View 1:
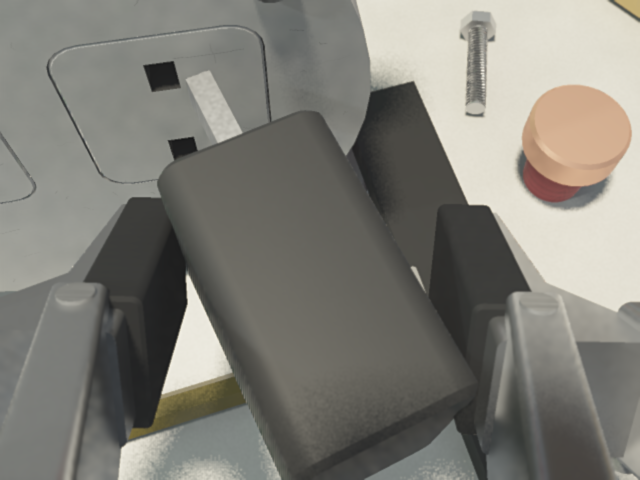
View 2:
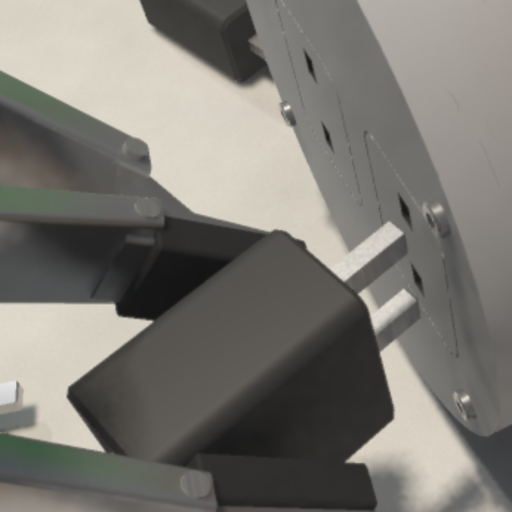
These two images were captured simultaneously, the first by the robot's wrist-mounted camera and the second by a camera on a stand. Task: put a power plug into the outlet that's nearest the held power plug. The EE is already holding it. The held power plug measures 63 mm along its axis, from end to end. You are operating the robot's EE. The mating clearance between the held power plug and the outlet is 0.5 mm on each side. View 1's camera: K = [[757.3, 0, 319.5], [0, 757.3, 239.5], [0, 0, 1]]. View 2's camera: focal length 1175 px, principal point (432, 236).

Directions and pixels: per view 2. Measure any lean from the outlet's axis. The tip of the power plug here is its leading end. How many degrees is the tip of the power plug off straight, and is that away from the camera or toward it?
9°, away from the camera
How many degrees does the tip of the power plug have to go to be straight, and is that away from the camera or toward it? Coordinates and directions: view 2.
9°, toward the camera
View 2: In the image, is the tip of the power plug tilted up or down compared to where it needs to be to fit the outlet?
up
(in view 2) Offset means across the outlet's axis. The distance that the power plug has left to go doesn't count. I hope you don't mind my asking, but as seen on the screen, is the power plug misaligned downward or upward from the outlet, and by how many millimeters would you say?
Downward, 3.6 mm
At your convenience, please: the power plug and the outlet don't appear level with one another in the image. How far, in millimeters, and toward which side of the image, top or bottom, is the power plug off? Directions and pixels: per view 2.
Toward the bottom, 3.6 mm
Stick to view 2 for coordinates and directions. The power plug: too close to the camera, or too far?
Too close
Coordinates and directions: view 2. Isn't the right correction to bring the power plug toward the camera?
No
